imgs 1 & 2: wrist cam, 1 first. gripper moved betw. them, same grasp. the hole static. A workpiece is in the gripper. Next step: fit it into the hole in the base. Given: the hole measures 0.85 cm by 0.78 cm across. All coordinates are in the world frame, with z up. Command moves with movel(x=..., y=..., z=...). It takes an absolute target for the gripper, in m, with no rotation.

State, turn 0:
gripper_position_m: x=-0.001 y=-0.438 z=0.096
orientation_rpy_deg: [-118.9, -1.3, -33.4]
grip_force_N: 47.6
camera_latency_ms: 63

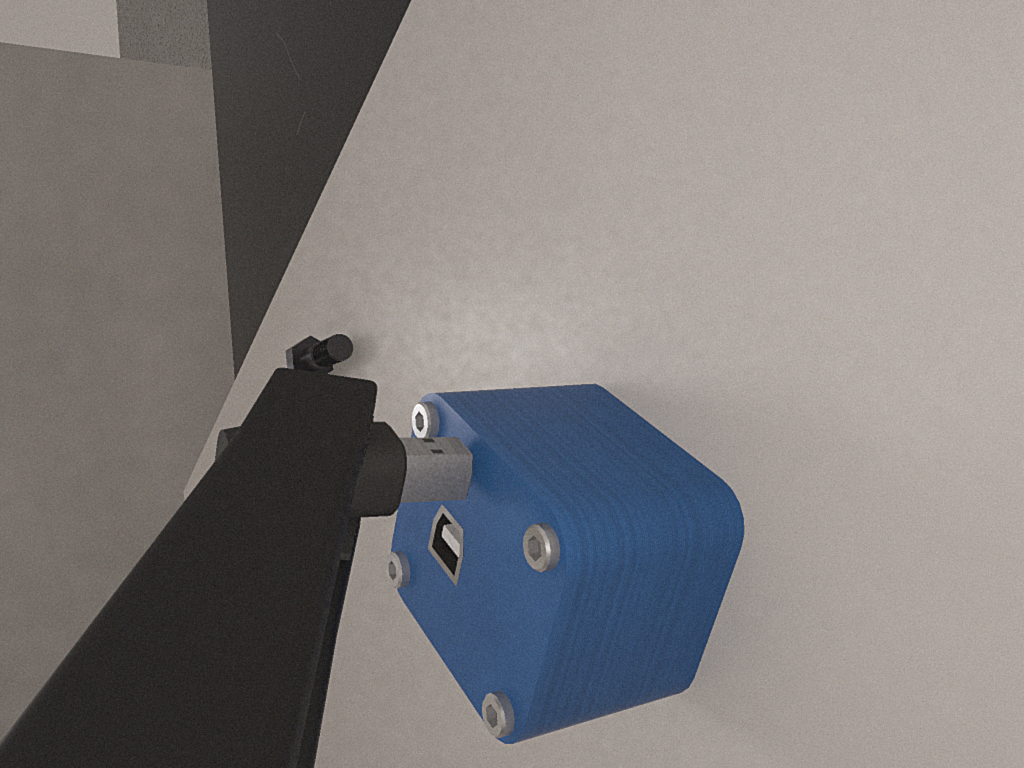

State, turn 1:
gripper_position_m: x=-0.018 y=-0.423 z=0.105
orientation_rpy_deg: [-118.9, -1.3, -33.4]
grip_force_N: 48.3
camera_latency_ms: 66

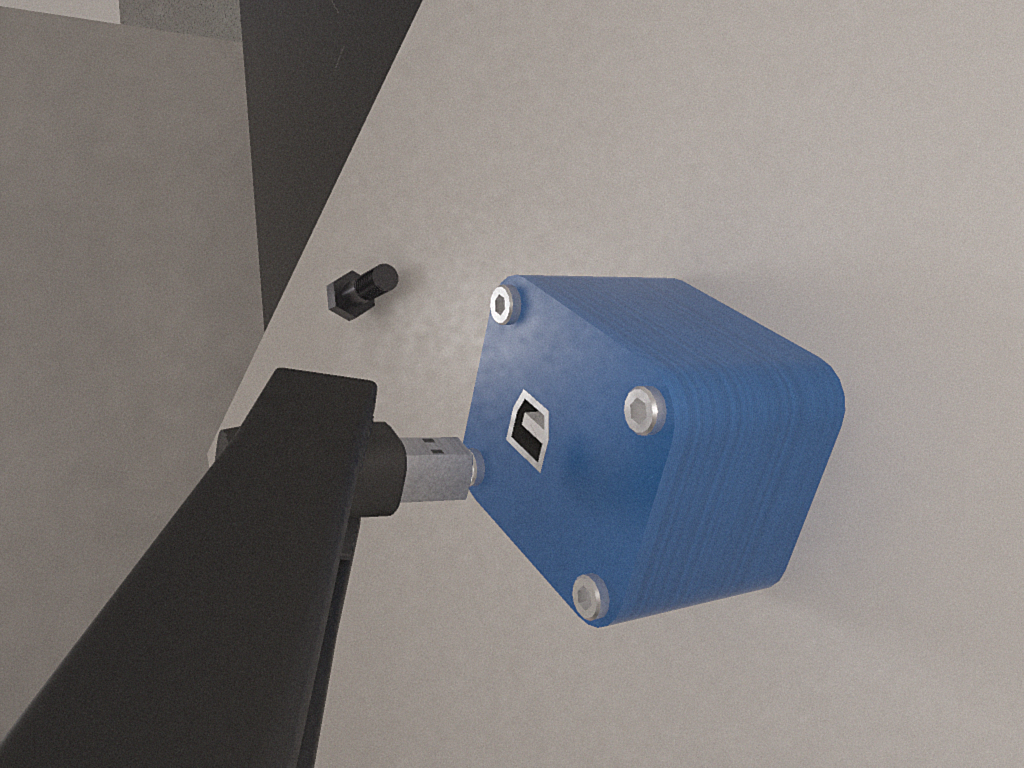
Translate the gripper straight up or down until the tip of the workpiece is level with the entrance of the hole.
movel(x=-0.018, y=-0.423, z=0.094)
